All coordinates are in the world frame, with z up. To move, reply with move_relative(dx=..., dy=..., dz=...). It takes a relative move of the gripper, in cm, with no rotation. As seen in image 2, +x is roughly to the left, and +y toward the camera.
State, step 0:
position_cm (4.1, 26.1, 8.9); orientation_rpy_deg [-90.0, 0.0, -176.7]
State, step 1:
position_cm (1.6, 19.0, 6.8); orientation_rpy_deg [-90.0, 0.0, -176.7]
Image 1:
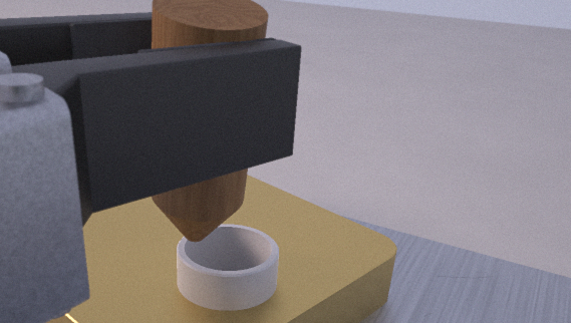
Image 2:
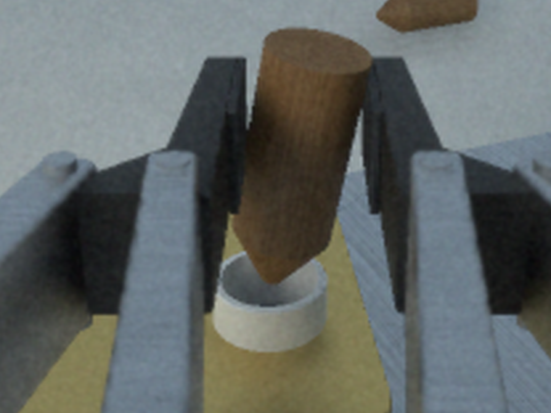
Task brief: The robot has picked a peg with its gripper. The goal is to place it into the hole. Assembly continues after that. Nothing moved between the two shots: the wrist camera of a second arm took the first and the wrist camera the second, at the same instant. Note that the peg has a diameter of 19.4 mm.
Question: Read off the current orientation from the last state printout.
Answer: [-90.0, 0.0, -176.7]
